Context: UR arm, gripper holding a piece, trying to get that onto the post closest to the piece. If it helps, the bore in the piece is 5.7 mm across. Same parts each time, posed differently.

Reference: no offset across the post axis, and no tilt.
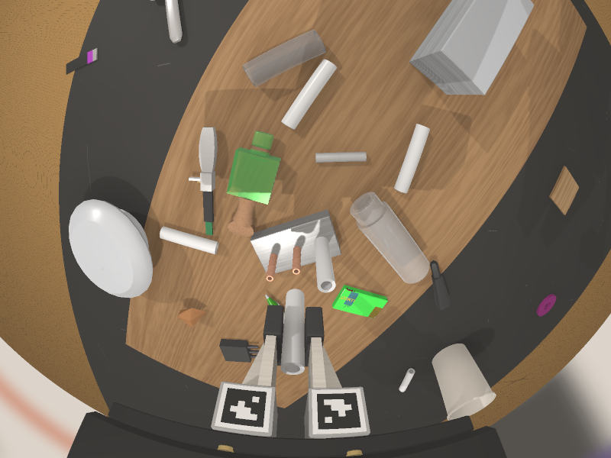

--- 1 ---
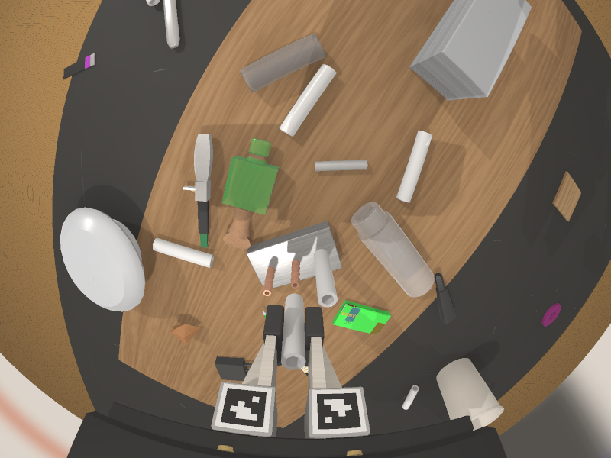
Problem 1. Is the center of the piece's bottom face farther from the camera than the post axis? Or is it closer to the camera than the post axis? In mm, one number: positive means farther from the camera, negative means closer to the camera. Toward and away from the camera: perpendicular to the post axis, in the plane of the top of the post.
3

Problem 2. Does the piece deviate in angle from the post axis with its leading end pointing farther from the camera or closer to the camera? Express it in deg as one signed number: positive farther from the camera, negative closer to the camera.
6
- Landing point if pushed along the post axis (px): [294, 289]

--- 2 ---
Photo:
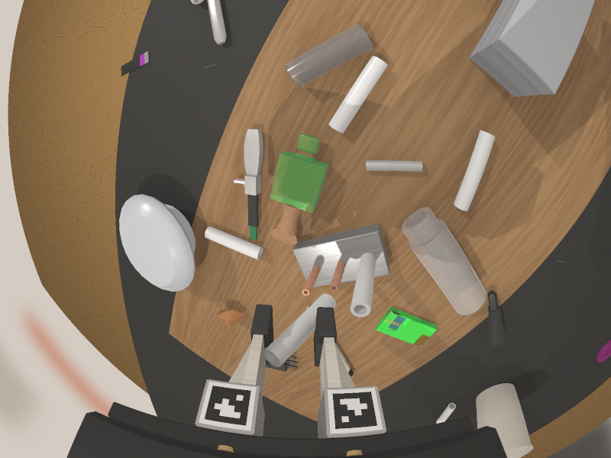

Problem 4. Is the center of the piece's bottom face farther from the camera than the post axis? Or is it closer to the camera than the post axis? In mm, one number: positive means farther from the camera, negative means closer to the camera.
2
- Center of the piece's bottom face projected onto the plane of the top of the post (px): [331, 290]

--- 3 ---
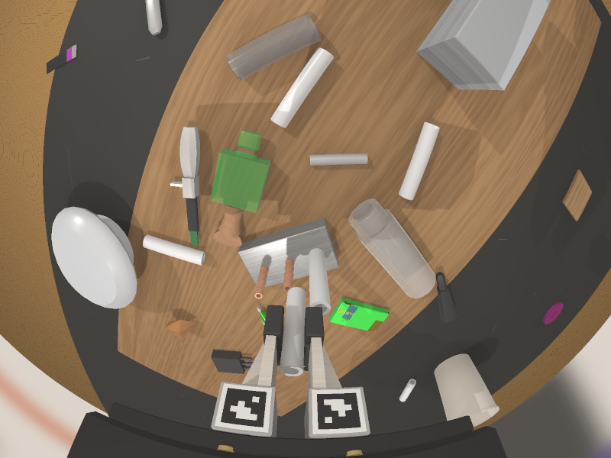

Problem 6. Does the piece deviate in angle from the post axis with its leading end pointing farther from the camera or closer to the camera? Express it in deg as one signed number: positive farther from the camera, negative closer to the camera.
-4
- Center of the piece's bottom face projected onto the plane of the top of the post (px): [296, 289]
